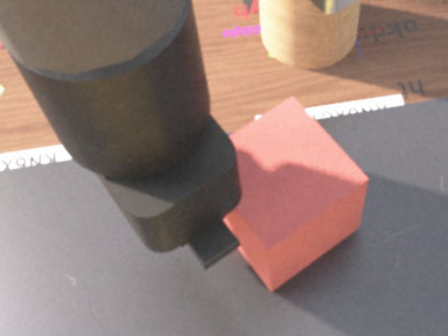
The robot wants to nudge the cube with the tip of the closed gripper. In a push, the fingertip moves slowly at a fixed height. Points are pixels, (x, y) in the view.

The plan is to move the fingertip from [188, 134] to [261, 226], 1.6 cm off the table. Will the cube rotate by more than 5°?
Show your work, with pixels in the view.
In the view, it goes mostly down.
The center of mass is at [281, 194]. Projected to the push's height, it's at [282, 205].
The push's line passes left of the center of mass.
Pushing down, left of the center of mass, turns it counterclockwise.
Answer: Yes
